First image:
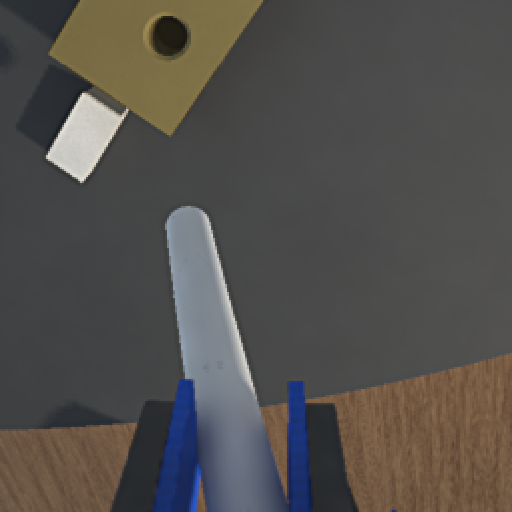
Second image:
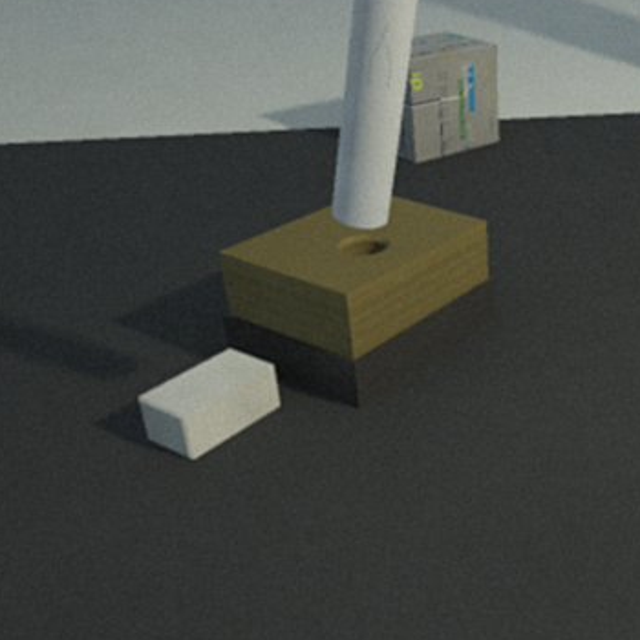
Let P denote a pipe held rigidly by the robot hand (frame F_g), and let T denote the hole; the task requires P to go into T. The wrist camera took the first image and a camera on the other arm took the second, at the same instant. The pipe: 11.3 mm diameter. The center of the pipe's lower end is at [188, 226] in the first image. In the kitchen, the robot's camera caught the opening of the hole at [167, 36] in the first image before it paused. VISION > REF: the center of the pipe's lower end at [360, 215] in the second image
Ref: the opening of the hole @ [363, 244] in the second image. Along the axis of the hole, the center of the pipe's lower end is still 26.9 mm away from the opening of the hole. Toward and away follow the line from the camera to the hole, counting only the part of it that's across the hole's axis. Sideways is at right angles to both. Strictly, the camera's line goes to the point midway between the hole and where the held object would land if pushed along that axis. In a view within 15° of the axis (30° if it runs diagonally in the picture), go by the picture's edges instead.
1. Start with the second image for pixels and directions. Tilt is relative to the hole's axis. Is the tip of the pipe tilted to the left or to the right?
The tip is tilted to the left.

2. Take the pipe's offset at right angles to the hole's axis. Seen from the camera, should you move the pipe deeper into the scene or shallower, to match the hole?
Deeper

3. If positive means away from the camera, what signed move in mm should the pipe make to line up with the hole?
+47.1 mm

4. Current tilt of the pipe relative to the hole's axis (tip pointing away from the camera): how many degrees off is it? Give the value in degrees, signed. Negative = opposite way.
5

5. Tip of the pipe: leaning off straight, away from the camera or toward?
Away

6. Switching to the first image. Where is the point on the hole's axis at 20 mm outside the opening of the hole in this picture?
[154, 45]

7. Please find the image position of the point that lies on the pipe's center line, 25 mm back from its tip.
[197, 275]

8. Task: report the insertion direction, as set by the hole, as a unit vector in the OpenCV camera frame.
[0.00, -0.21, 0.98]

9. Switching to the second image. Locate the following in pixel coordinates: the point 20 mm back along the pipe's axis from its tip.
[370, 126]

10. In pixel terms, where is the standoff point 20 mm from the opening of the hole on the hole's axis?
[356, 173]

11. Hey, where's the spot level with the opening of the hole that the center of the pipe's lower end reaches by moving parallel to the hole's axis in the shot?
[371, 327]

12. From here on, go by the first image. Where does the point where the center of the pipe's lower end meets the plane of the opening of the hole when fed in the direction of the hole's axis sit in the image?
[199, 190]
